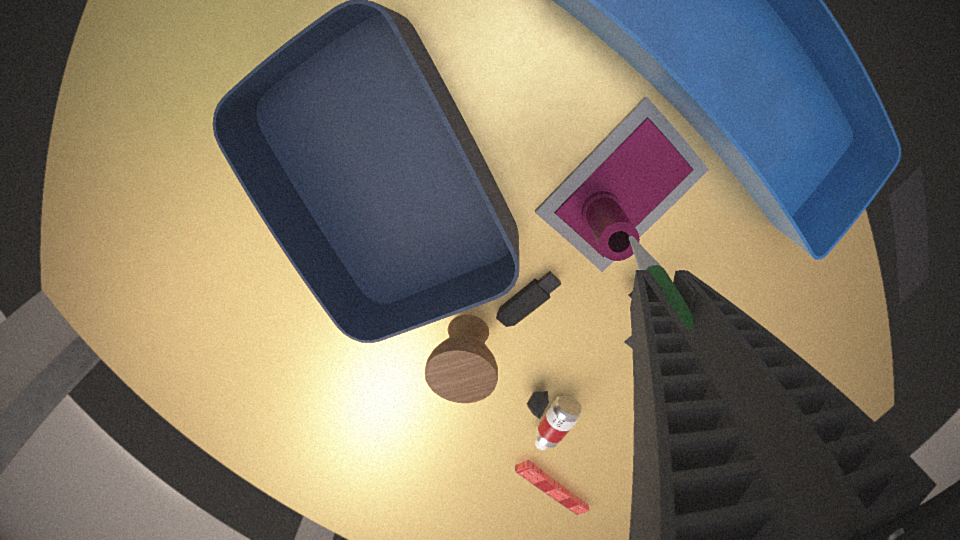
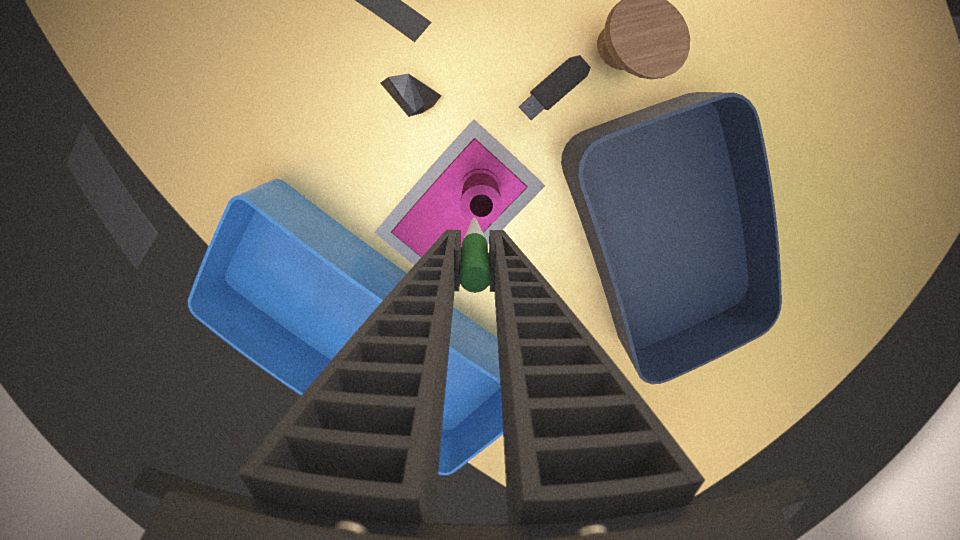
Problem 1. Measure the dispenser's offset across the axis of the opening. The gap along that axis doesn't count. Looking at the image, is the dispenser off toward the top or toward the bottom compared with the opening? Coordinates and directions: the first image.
It's off toward the top of the image.

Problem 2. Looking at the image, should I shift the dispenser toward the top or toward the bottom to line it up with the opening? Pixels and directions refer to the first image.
Shift it toward the bottom of the image.

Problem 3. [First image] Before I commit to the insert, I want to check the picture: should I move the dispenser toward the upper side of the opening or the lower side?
Move it toward the lower side in the picture.

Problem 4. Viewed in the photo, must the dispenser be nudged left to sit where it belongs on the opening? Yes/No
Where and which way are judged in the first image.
Yes

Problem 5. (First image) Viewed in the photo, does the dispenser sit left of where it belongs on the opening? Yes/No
No

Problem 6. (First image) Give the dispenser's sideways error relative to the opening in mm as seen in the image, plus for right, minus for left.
+3.4 mm
